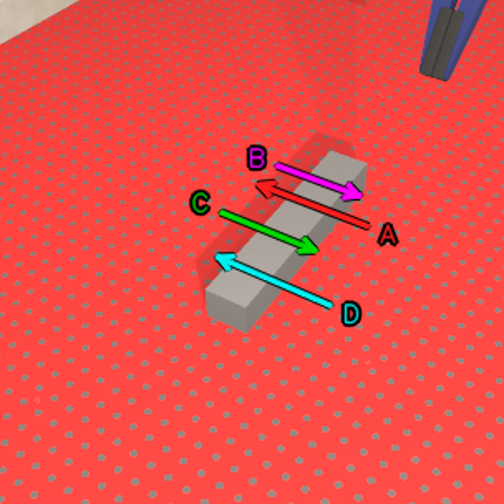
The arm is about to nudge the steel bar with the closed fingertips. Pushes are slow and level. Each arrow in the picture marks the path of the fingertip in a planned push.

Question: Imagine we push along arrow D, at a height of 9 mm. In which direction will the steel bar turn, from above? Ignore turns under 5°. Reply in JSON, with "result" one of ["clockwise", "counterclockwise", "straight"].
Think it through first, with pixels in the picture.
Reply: The push goes from (330, 305) to (218, 257).
In the picture, it goes mostly left.
The center of mass is at (292, 234).
The push's line passes below the center of mass.
Pushing left, below the center of mass, turns it clockwise.
Answer: {"result": "clockwise"}
